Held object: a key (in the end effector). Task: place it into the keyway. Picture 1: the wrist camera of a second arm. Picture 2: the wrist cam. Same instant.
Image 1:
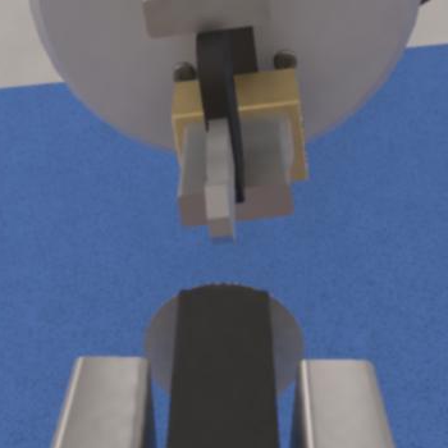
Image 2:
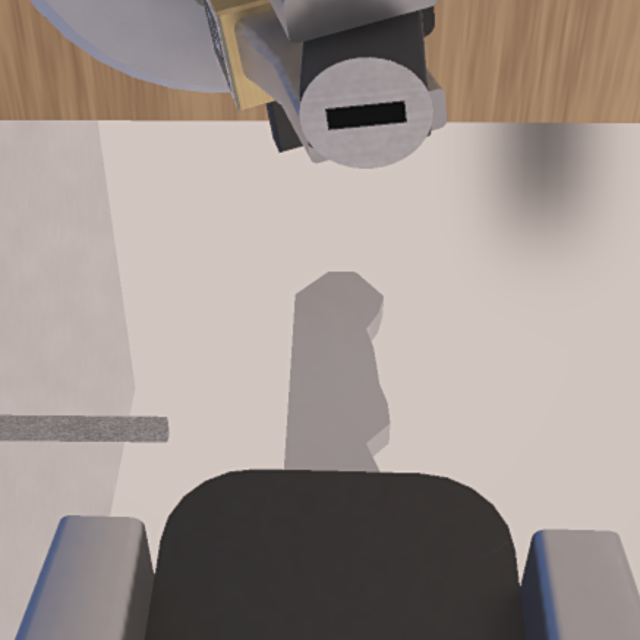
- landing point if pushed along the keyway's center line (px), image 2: [345, 121]
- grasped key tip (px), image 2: [342, 281]
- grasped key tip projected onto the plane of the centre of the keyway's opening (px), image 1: [217, 371]
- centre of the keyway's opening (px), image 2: [366, 115]
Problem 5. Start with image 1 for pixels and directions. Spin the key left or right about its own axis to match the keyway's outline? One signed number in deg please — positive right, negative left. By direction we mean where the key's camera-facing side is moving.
7.9
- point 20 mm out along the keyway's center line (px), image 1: [224, 231]
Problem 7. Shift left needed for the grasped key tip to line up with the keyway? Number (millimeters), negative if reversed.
-0.5
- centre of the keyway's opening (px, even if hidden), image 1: [223, 350]
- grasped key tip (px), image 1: [219, 227]
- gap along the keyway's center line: 24.7 mm
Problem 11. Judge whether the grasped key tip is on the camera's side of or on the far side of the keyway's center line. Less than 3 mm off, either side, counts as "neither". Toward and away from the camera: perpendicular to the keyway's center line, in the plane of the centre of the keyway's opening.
neither
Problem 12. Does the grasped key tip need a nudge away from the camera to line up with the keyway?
no
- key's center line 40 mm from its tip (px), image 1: [221, 89]
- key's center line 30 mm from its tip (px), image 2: [336, 580]
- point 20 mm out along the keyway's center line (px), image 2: [366, 241]
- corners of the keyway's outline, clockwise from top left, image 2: [324, 108], [404, 100], [407, 122], [328, 130]
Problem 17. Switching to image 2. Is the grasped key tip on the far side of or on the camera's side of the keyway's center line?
far side
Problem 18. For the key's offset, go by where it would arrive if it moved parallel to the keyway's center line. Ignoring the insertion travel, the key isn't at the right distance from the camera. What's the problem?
It's too far from the camera.
